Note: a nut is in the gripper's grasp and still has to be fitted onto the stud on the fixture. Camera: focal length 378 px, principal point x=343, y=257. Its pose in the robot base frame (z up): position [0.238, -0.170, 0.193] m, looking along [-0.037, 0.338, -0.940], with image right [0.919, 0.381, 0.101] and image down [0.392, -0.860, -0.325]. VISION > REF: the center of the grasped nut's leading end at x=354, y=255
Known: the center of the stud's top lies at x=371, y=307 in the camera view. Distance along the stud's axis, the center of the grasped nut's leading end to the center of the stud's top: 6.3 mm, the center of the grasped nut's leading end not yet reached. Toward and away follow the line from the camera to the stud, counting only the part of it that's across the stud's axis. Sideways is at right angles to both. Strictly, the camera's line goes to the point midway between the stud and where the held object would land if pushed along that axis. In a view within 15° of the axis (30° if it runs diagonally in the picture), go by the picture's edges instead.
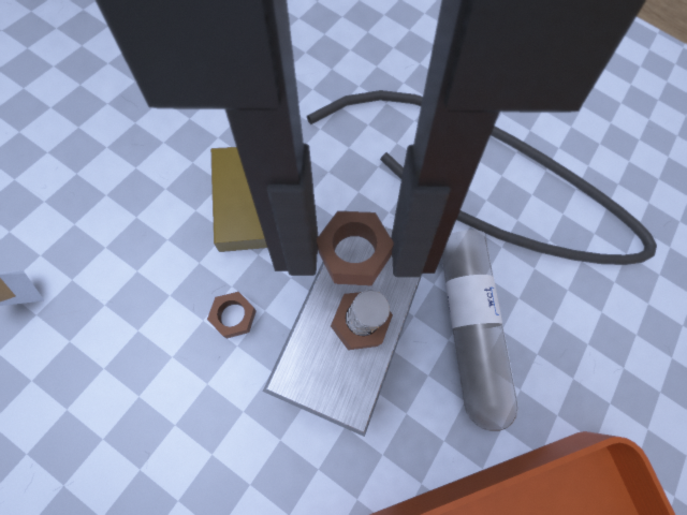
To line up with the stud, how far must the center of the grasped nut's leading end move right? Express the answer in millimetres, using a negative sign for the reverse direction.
+12.6
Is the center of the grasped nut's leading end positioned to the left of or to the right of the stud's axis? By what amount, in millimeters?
Left, 12.6 mm
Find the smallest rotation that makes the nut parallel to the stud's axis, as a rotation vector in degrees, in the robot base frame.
[-1, 7, 0]
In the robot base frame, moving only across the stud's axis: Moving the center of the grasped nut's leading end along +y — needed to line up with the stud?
No
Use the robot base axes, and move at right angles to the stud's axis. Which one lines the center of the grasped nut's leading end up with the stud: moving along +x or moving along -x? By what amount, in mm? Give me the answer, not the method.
+x, 11.3 mm
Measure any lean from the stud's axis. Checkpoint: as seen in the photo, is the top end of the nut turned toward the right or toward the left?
left
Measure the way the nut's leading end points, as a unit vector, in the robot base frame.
[0.13, 0.02, -0.99]
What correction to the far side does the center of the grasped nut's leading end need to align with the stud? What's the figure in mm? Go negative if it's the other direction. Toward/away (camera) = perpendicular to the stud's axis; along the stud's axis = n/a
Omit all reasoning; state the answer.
-10.1
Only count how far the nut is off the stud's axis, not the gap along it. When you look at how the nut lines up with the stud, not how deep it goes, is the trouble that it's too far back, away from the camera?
Yes
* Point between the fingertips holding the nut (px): x=354, y=255
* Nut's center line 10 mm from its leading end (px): x=354, y=242
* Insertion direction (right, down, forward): [-0.10, 0.32, 0.94]
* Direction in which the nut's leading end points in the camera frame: [0.03, 0.35, 0.93]
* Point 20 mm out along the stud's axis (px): x=384, y=292
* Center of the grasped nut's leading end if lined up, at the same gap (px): x=375, y=303
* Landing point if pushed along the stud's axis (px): x=352, y=261
